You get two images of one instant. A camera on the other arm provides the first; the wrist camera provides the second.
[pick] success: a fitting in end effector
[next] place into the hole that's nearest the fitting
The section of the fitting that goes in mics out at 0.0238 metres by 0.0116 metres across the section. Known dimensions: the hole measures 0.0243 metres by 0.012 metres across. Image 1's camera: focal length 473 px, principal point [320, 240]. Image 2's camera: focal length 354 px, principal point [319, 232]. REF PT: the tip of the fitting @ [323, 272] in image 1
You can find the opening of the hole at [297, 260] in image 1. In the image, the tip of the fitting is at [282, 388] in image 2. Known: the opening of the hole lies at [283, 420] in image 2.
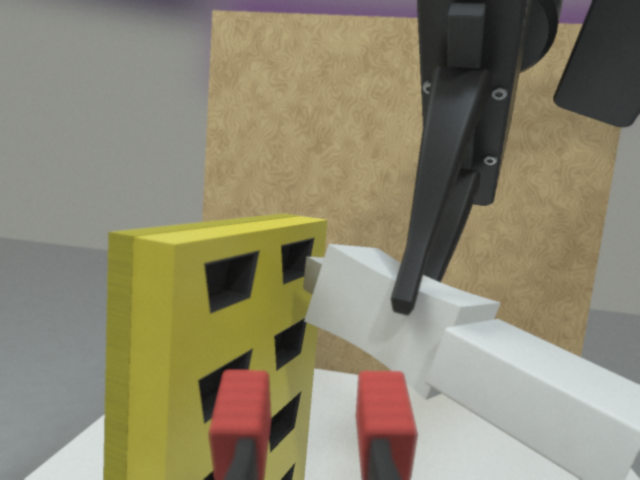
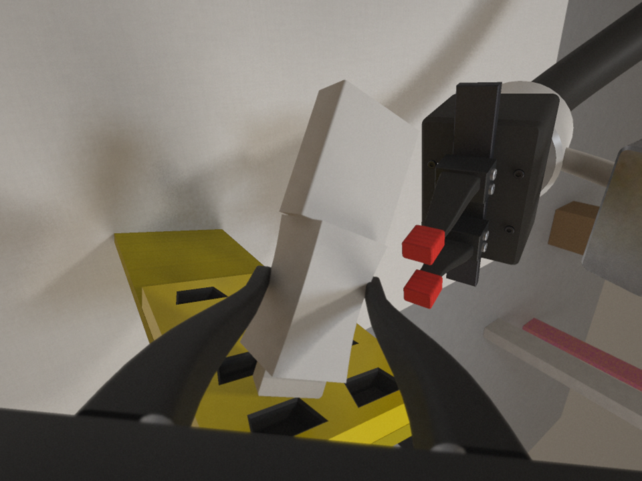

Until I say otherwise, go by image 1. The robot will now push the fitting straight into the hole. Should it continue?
Not yet. Swing the fitting's tail end 14° toward the top of the picture and 17° further from the camera, pivoting on its tip. Roll it 5° anticlockwise, as seen from its tail end. Shift the fitting 2.6 mm toward the top of the picture and 0.8 mm nearer to the camera. Then guide it straight in.
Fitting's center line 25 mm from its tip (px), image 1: [380, 303]
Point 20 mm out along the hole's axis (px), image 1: [350, 269]
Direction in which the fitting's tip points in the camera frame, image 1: [-0.70, -0.33, 0.63]
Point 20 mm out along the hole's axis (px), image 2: [291, 368]
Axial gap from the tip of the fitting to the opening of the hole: 10.3 mm
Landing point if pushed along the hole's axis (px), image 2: [279, 414]
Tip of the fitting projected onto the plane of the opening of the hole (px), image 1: [297, 268]
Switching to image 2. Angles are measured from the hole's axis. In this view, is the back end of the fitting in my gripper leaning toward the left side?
No
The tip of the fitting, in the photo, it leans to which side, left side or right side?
left
